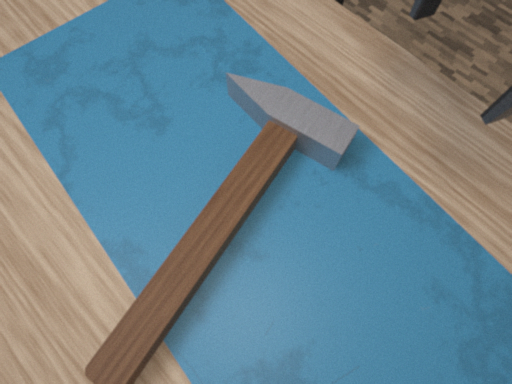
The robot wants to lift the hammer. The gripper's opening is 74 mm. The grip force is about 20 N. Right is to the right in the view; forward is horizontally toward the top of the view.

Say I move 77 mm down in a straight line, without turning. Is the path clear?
Yes.
